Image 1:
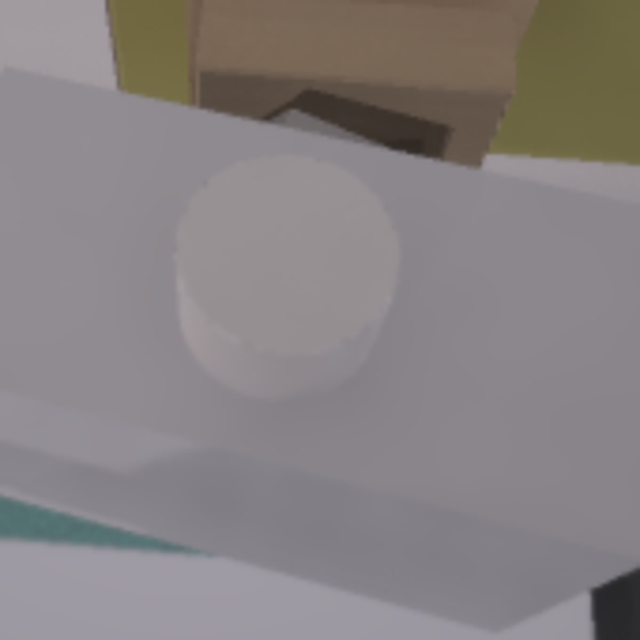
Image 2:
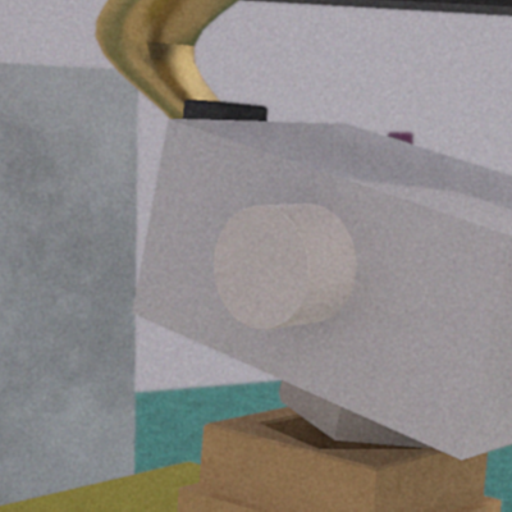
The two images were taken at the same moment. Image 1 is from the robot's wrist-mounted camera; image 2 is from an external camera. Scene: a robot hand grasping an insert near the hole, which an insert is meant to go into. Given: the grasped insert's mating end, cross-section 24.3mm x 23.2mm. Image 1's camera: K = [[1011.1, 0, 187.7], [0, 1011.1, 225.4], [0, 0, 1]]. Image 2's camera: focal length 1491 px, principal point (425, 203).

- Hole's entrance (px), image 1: (337, 159)
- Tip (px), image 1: (318, 177)
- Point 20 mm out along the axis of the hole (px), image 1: (329, 331)
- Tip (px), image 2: (363, 418)
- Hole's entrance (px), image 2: (349, 429)
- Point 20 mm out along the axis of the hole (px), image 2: (361, 294)
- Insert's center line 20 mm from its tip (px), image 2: (391, 287)
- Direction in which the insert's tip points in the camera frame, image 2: [-0.21, 0.96, 0.17]
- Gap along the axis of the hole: 2.1 mm
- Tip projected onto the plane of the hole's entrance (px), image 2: (362, 432)
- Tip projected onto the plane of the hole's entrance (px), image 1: (319, 160)
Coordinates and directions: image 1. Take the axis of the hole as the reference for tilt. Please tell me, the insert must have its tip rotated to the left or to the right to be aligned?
To the left.
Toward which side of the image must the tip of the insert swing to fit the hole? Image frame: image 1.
Left
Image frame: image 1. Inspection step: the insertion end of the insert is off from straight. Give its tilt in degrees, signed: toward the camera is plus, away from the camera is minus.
-2°
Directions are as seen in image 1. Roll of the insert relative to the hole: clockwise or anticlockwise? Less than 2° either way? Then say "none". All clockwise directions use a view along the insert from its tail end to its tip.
none
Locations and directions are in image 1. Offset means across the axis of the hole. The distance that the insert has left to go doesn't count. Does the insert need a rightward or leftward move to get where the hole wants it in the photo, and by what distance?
Rightward, 2.0 mm
